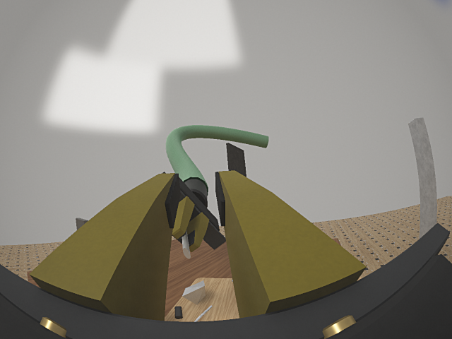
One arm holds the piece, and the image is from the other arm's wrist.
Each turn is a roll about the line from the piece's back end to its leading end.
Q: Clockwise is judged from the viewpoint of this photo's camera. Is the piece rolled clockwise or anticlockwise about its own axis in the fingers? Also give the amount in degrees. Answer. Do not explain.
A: 19° clockwise
